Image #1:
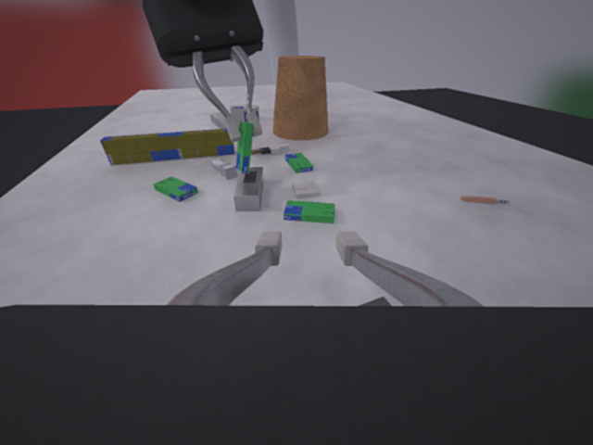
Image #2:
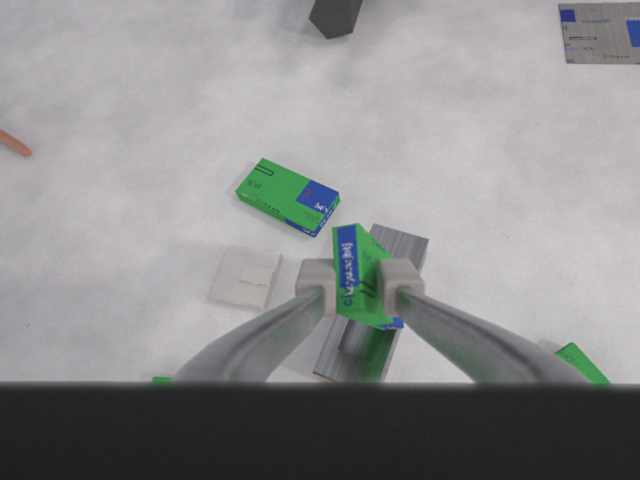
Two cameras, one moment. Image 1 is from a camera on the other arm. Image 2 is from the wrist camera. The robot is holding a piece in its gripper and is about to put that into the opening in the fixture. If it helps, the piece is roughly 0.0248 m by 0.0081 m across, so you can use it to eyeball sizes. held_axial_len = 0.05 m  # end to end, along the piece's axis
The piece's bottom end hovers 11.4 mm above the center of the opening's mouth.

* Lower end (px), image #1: [242, 170]
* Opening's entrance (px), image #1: [250, 176]
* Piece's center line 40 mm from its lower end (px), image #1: [245, 132]
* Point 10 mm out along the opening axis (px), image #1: [249, 168]
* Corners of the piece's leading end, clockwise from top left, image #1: [236, 168], [242, 168], [248, 173], [242, 173]
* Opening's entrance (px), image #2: [367, 319]
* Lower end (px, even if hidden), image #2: [390, 295]
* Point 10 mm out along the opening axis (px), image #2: [366, 311]
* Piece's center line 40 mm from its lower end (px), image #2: [357, 274]
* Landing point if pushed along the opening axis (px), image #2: [390, 305]
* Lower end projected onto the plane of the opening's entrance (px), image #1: [243, 180]
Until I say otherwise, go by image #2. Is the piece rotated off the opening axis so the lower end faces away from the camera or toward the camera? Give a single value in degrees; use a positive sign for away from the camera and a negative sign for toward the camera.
10
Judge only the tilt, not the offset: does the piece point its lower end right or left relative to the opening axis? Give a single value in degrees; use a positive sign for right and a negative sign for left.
15
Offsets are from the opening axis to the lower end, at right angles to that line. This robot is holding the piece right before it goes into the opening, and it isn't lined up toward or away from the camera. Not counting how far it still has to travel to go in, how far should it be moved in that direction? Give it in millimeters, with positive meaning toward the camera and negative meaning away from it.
+5.0 mm
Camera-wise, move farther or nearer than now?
Nearer
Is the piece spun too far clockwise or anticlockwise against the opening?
anticlockwise
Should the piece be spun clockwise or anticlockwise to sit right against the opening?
clockwise
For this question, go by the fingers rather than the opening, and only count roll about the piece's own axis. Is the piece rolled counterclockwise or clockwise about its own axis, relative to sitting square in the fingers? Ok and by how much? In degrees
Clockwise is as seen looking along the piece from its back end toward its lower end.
Counterclockwise, 3°
